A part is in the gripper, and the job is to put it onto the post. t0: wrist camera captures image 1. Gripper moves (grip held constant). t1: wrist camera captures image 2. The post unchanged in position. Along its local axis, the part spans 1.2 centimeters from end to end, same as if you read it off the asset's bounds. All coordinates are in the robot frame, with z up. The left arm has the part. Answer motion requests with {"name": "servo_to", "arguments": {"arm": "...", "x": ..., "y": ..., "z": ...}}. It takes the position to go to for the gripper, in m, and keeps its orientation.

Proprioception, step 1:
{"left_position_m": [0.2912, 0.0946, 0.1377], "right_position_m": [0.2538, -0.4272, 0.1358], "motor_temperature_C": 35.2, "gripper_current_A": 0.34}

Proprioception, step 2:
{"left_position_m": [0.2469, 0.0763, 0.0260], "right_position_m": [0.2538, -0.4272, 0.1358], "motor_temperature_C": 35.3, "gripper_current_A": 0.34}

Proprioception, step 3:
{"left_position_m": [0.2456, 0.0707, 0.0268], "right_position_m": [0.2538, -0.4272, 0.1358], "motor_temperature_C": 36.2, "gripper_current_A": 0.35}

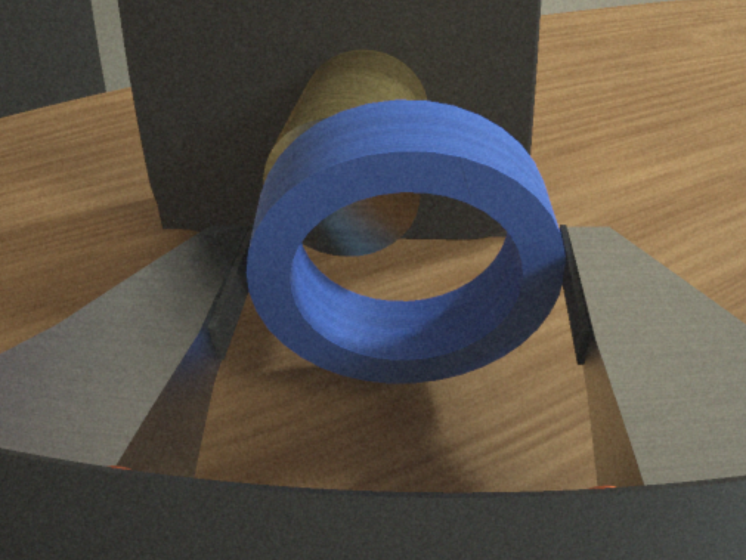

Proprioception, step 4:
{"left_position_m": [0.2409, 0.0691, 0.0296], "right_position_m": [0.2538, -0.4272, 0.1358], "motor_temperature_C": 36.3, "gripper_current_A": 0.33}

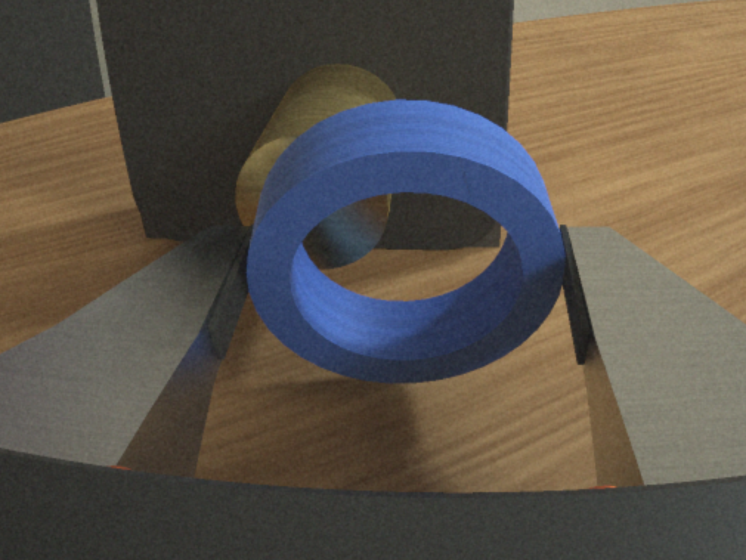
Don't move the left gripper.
{"name": "servo_to", "arguments": {"arm": "left", "x": 0.2409, "y": 0.0691, "z": 0.0296}}
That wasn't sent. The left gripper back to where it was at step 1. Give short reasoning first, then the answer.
Now at [0.2409, 0.0691, 0.0296]
Move by [0.0503, 0.0255, 0.1081]
x: 0.2409 + 0.0503 = 0.2912
y: 0.0691 + 0.0255 = 0.0946
z: 0.0296 + 0.1081 = 0.1377
Final answer: {"name": "servo_to", "arguments": {"arm": "left", "x": 0.2912, "y": 0.0946, "z": 0.1377}}
